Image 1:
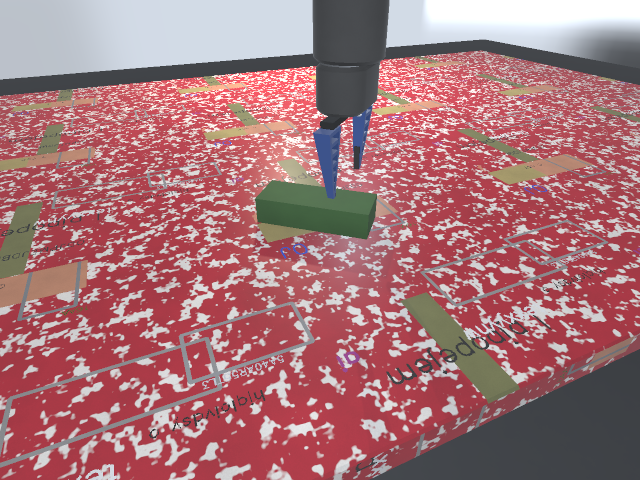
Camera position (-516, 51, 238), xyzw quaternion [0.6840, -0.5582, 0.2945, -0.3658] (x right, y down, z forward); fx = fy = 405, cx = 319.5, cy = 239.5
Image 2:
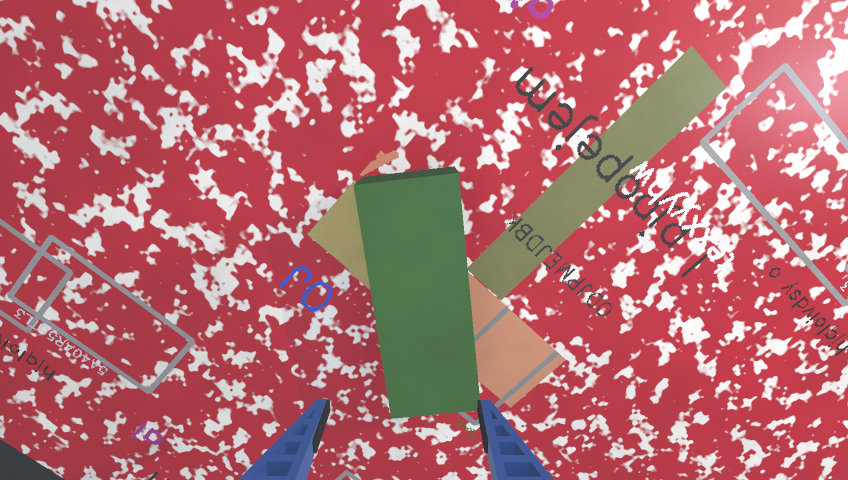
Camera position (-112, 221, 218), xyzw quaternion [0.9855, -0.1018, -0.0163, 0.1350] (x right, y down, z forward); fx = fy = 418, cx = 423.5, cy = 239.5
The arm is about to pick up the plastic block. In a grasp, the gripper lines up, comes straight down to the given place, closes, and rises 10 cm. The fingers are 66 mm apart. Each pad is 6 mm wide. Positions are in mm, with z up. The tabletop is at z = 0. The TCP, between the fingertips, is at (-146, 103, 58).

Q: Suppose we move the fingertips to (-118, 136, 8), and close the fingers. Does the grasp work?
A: No.

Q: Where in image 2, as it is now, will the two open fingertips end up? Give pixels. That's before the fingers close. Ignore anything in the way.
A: (384, 285) and (506, 285)

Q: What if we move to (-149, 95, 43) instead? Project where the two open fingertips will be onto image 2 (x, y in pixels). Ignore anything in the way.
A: (335, 401) and (470, 401)

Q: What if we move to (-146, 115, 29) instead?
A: (336, 348) and (466, 348)

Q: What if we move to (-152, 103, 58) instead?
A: (318, 407) and (464, 407)

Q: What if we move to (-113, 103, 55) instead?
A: (401, 388) and (548, 388)

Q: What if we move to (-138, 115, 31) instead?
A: (352, 348) and (483, 348)

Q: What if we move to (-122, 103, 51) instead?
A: (383, 386) and (527, 387)

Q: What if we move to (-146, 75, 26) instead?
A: (357, 411) and (479, 411)
